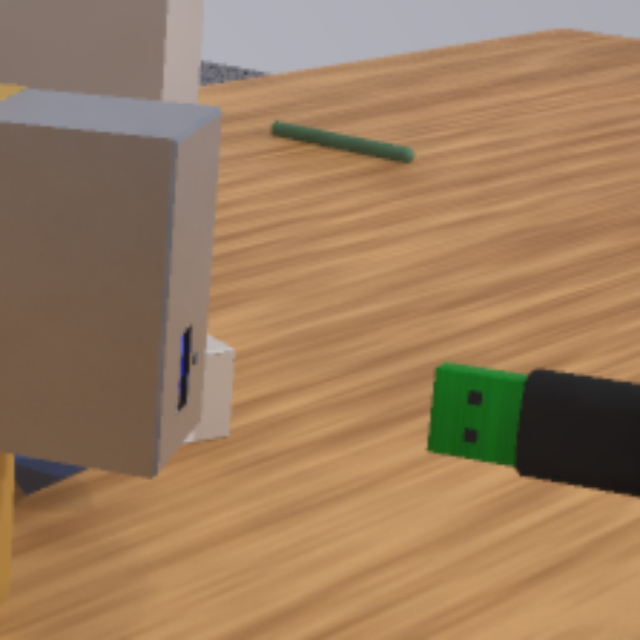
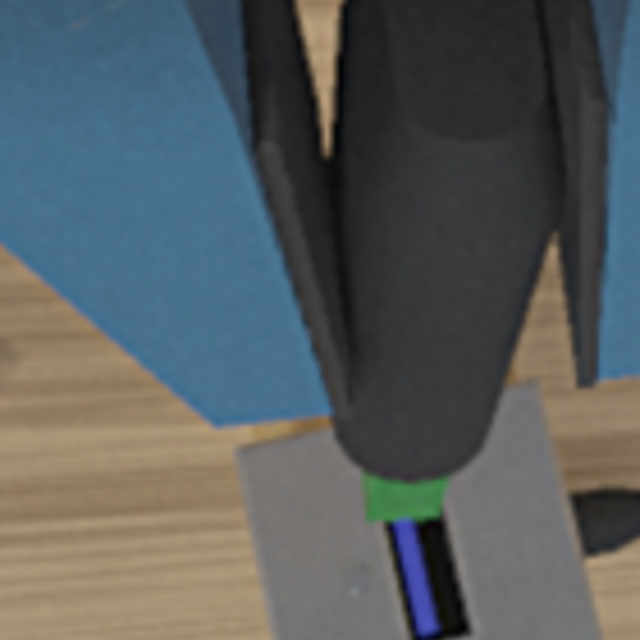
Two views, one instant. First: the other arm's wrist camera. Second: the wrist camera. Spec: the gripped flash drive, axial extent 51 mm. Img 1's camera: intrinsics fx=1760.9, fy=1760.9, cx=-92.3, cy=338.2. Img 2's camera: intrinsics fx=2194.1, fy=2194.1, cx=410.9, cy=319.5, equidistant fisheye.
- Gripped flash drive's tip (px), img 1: (434, 406)
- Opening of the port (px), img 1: (184, 368)
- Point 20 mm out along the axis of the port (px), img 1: (322, 389)
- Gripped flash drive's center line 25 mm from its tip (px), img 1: (627, 438)
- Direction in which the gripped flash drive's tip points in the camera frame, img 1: [-0.86, -0.15, 0.50]
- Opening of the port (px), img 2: (425, 566)
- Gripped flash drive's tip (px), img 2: (392, 425)
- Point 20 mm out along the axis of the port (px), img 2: (408, 494)
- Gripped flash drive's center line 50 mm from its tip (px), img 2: (462, 37)
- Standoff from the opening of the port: 35.4 mm
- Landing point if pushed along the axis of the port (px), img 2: (425, 567)
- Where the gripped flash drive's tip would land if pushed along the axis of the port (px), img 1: (184, 368)
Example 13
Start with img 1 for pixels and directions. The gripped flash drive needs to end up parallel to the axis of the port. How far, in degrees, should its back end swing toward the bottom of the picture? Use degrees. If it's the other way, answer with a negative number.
-1
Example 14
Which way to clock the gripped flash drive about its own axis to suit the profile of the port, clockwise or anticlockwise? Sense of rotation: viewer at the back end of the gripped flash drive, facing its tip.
Anticlockwise
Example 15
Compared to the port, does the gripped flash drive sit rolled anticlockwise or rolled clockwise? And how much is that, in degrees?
Clockwise, 6°
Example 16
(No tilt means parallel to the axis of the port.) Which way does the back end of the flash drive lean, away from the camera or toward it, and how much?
Toward the camera, 7 degrees.
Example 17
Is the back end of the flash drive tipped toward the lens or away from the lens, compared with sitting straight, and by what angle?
Toward the lens, 7°
